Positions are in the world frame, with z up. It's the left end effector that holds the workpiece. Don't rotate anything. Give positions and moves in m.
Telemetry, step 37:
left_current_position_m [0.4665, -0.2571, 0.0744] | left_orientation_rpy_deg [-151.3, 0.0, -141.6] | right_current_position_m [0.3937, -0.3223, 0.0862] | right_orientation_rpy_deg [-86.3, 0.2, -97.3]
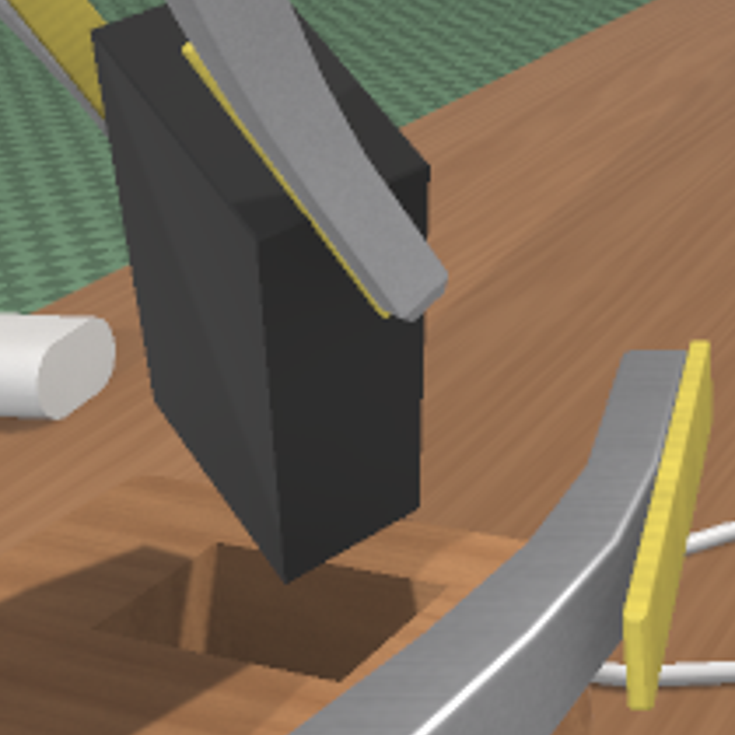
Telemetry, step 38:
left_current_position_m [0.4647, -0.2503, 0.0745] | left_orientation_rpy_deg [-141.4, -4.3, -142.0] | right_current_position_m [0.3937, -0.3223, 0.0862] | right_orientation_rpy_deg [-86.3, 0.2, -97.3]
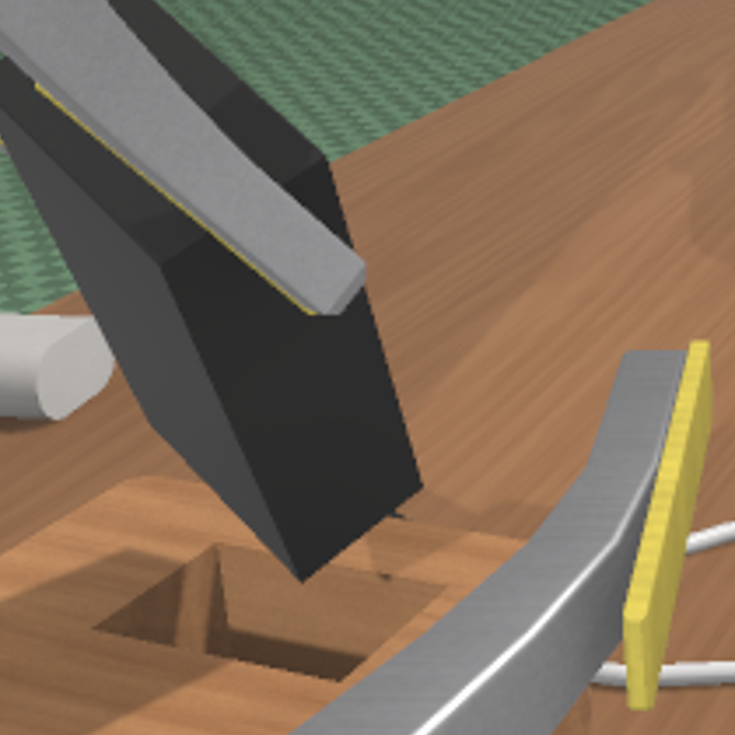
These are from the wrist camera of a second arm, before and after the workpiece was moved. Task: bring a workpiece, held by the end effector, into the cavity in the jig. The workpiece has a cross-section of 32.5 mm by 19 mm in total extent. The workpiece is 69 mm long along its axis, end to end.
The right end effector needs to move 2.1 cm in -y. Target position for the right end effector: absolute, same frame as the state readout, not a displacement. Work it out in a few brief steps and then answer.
Now at [0.3937, -0.3223, 0.0862]
Move by [0.0000, -0.0210, 0.0000]
x: 0.3937 + 0.0000 = 0.3937
y: -0.3223 - 0.0210 = -0.3433
z: 0.0862 + 0.0000 = 0.0862
Answer: [0.3937, -0.3433, 0.0862]

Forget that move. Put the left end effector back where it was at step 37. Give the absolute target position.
[0.4665, -0.2571, 0.0744]
